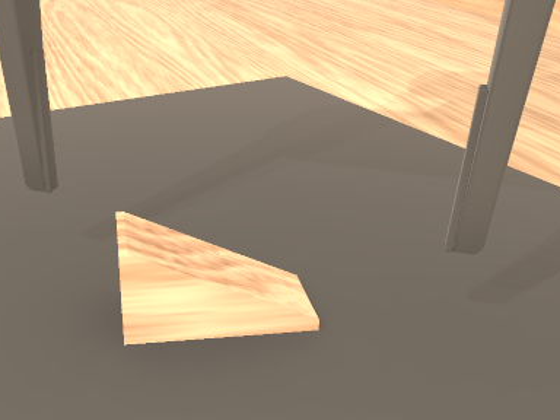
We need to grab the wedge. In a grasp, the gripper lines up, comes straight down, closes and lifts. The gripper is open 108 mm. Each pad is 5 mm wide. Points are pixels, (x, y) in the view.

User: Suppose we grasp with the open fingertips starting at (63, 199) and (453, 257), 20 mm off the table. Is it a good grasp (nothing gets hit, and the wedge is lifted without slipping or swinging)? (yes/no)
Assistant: no
